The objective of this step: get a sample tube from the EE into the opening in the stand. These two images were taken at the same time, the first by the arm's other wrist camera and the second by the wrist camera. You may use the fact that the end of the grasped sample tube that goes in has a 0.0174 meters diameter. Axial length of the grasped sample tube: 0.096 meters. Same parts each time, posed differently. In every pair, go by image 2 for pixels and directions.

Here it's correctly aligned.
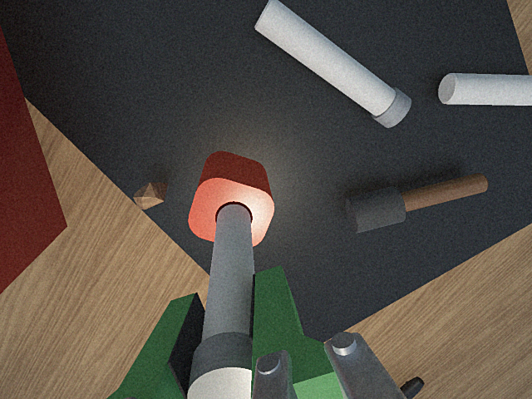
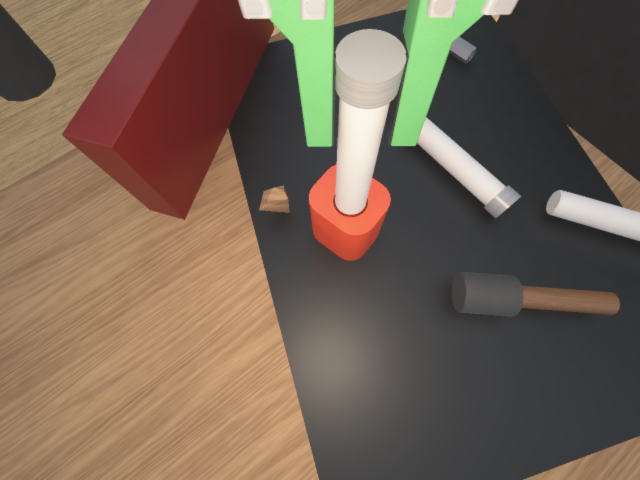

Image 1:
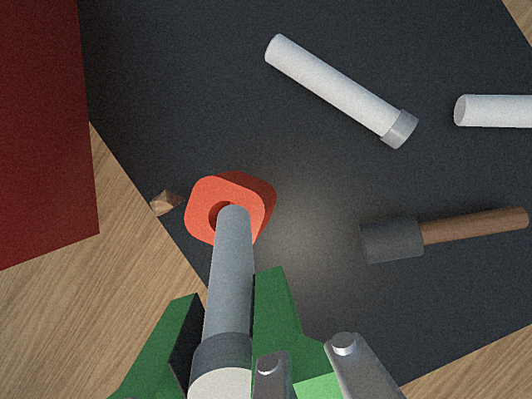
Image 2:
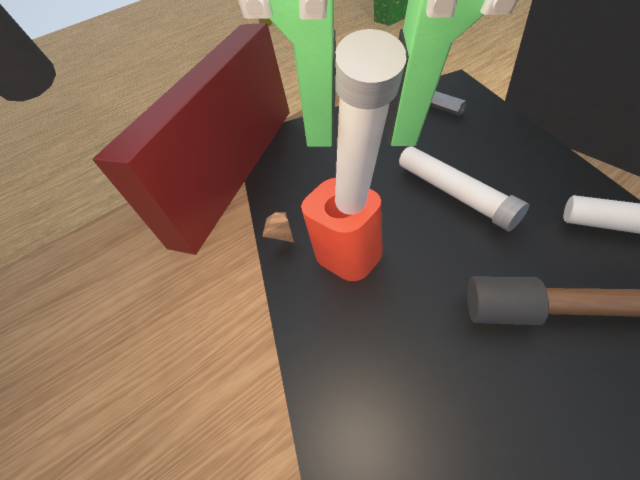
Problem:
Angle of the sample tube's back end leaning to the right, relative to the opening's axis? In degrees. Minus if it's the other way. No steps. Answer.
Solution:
6
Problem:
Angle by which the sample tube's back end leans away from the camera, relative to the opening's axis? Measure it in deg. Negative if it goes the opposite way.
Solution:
-20
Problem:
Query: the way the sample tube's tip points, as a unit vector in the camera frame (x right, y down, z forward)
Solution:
[0.02, 0.34, 0.94]

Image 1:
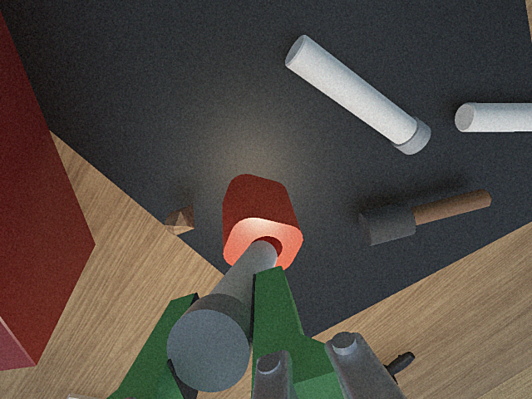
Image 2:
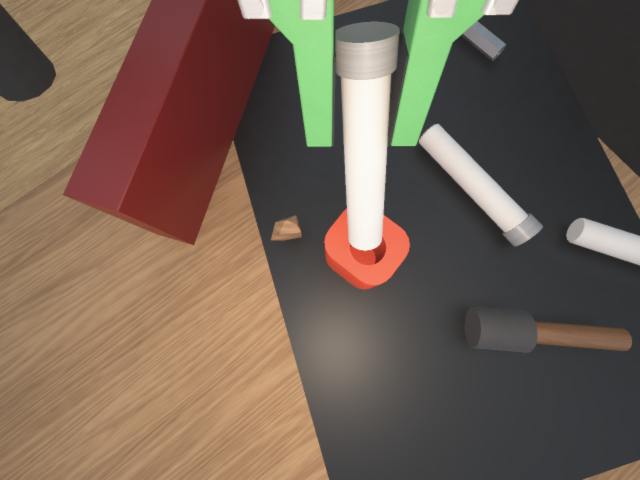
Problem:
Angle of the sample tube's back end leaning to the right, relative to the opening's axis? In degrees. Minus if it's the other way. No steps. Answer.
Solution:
-4
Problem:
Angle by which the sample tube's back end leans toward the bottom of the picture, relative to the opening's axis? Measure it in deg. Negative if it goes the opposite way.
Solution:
-32
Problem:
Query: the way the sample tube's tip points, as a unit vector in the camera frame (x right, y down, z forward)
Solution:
[0.10, 0.68, 0.72]

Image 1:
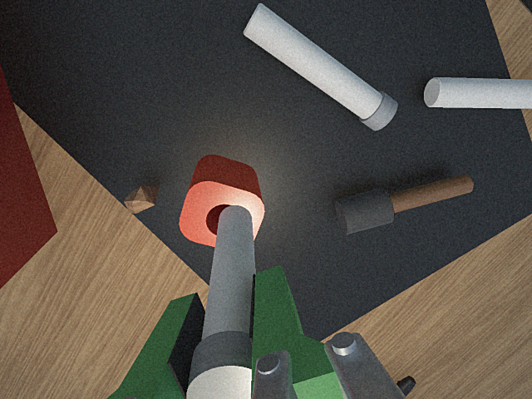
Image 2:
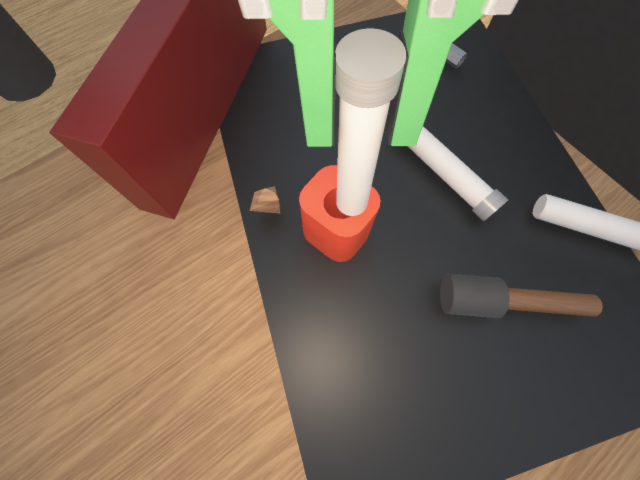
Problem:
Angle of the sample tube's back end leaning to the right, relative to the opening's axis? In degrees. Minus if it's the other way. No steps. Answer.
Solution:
-2
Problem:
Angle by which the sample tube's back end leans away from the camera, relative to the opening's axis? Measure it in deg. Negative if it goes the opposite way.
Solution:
0
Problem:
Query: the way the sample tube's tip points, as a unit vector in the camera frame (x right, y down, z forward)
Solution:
[0.03, 0.35, 0.94]

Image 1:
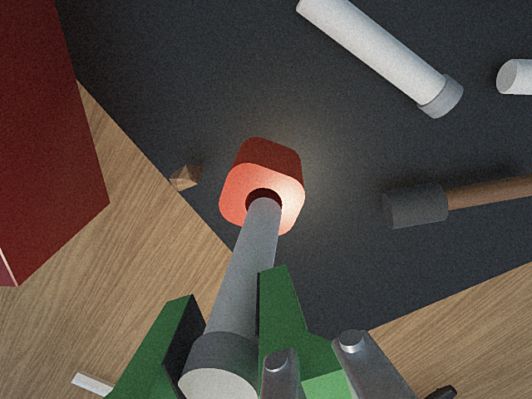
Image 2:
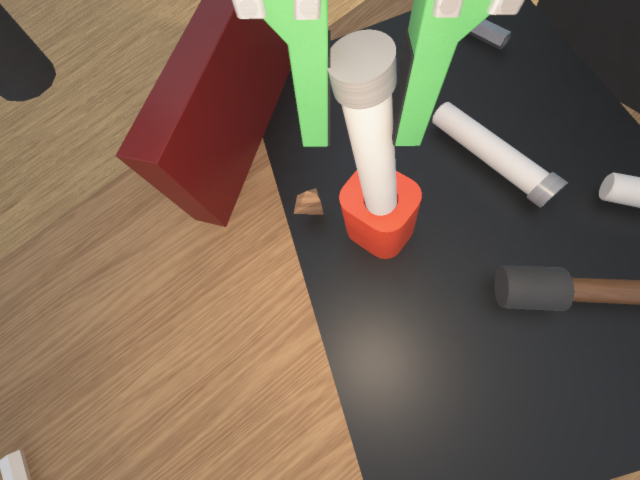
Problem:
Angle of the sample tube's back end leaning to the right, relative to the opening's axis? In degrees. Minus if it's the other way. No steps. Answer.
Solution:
-4
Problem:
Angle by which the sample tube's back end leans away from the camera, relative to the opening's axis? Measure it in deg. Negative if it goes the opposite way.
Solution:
0
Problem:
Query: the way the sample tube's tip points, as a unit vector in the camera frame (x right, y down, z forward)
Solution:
[0.23, 0.35, 0.91]

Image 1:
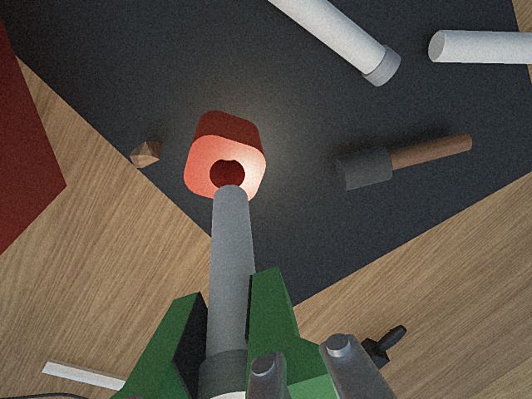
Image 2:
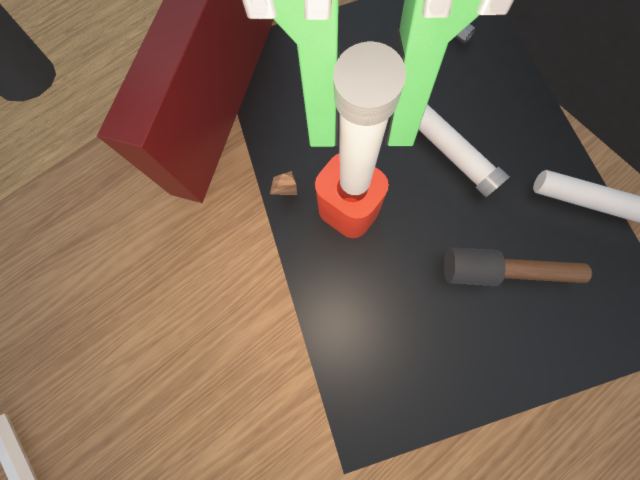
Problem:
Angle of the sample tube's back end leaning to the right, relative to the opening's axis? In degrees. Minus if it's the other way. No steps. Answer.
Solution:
0
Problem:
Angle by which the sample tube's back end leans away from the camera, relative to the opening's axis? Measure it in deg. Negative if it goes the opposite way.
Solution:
-6
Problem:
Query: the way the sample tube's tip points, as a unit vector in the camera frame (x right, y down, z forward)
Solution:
[0.06, 0.15, 0.99]
